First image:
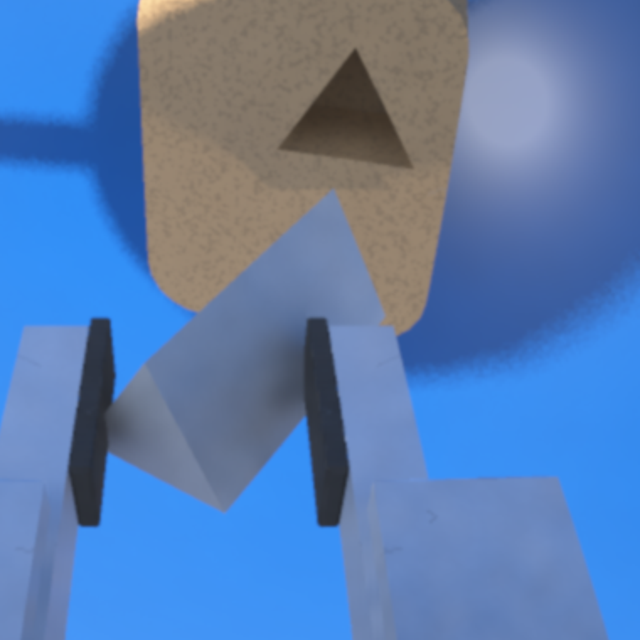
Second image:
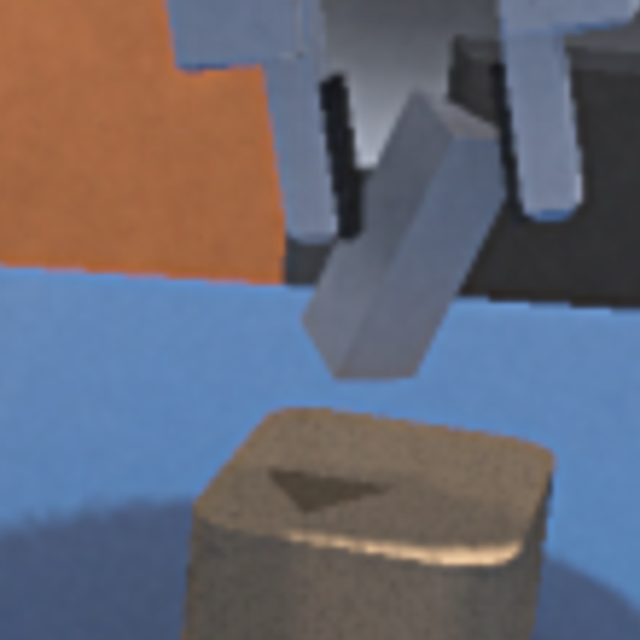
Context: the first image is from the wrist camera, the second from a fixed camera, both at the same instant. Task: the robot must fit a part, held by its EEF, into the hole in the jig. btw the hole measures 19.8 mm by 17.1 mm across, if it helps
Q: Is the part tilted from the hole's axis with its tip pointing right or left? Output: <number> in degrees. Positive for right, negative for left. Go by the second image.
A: -19.1
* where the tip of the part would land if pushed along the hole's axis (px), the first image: (341, 199)
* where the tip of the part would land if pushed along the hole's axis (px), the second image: (338, 463)
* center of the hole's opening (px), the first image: (348, 123)
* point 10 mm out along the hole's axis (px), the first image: (339, 156)
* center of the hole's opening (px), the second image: (320, 489)
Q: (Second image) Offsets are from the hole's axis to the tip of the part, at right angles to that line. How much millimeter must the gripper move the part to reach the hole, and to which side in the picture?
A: 2 mm to the left
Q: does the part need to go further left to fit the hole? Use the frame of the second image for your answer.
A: yes
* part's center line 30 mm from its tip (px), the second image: (439, 177)
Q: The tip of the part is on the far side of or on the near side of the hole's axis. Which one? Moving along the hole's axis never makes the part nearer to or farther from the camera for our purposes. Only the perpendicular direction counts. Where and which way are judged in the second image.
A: far side
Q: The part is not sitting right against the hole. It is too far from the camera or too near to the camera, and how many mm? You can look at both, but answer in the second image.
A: Too far from the camera, by 12 mm.
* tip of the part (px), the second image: (349, 359)
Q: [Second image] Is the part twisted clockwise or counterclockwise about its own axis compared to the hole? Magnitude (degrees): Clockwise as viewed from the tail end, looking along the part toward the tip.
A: 0.0°
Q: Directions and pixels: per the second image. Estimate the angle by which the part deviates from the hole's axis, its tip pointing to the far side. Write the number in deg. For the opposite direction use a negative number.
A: 3.8
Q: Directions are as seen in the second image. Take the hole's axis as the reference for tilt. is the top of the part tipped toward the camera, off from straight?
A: yes
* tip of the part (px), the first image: (326, 259)
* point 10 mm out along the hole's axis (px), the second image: (328, 421)
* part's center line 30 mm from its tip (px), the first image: (198, 391)
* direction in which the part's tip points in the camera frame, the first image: [0.55, -0.55, 0.62]
